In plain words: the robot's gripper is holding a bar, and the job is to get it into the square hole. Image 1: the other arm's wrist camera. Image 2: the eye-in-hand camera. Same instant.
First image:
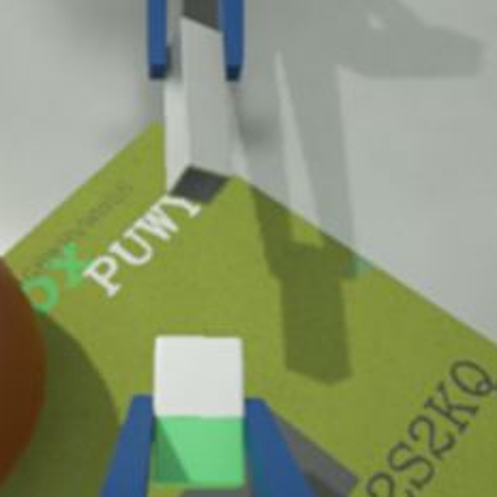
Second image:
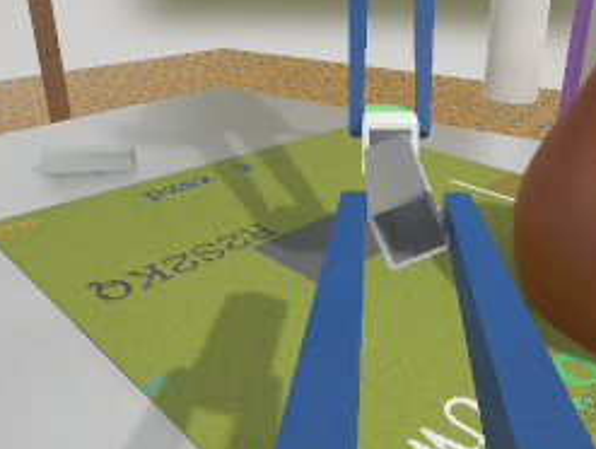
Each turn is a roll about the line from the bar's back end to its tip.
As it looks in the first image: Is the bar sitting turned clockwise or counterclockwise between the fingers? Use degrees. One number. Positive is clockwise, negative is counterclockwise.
+23
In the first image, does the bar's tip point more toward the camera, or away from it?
toward
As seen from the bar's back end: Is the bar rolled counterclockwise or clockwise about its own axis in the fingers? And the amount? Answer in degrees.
23 degrees counterclockwise
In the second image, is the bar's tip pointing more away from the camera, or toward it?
away
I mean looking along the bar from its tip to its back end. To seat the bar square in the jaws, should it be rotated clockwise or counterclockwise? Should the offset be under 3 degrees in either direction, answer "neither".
counterclockwise
